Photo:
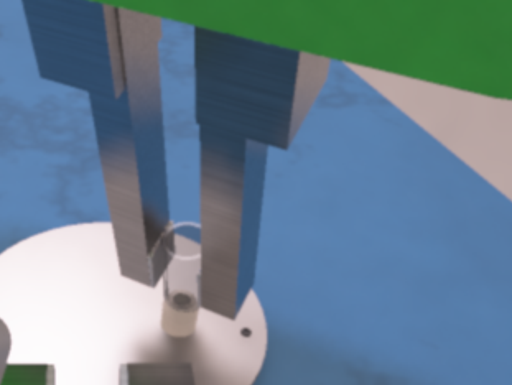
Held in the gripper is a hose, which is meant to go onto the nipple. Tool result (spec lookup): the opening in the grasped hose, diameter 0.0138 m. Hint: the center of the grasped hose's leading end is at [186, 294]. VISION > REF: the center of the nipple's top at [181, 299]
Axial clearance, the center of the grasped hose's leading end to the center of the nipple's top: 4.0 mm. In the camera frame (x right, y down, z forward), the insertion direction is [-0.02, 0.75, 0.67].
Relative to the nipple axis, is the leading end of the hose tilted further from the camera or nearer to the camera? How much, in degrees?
further, 11 degrees
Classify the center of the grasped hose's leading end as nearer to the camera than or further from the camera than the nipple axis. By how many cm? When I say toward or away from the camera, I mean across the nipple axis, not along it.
nearer, 0.15 cm
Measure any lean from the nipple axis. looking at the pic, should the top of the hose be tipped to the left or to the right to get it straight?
right
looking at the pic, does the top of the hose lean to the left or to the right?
left
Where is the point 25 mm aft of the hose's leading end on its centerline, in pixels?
[186, 248]
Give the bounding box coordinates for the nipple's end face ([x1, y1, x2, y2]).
[167, 289, 196, 309]
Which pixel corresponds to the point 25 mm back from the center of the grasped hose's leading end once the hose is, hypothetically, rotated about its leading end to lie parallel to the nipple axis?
[194, 239]
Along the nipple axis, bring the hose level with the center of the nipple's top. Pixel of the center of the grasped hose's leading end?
[184, 302]
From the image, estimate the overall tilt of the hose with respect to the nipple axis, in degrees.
12 degrees
